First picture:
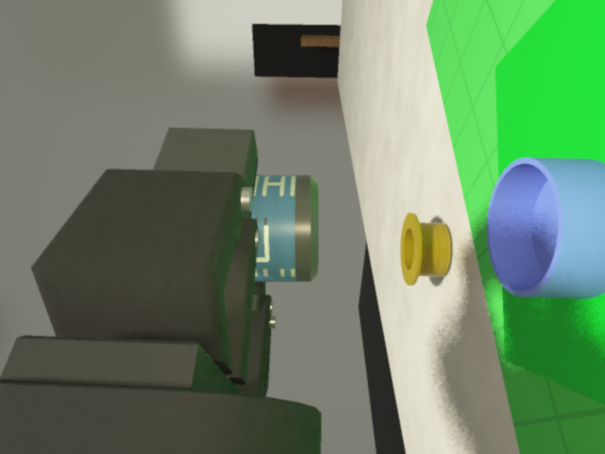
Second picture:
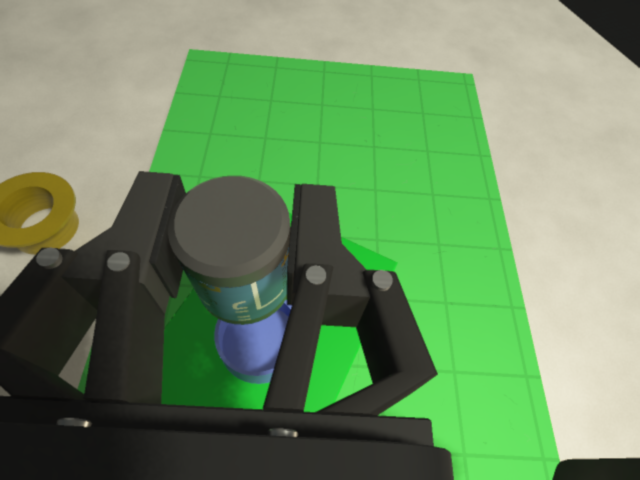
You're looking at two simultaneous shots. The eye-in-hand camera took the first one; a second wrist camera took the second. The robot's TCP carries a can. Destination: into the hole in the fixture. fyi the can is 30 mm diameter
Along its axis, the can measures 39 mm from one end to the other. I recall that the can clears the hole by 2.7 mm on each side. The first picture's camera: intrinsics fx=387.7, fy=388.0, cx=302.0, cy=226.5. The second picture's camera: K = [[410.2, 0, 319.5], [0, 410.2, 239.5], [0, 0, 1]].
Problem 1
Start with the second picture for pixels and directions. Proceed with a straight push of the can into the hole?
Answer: Yes. It's lined up and straight, so guide it straight in.
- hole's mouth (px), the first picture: (518,227)
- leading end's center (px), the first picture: (317,228)
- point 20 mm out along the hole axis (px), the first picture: (446,225)
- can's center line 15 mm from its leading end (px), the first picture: (265,228)
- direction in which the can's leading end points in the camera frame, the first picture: [1.00, 0.00, -0.03]
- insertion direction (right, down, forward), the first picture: [1.00, 0.02, -0.02]
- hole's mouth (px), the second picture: (258,331)
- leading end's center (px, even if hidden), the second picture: (245,282)
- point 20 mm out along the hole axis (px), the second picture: (255,315)
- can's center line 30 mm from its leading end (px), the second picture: (233,236)
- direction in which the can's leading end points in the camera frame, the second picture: [-0.05, 0.49, 0.87]
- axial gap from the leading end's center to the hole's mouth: 56.1 mm
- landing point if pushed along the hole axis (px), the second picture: (256,334)
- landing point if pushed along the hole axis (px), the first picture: (518,233)
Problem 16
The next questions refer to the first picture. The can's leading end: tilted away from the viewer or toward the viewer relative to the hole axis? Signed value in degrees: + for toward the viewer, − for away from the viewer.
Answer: 0
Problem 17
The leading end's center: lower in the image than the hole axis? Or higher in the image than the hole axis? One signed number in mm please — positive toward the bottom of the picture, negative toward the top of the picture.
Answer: 1.7
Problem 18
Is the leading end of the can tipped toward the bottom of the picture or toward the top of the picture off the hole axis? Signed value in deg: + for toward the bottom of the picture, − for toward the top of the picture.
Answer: -1
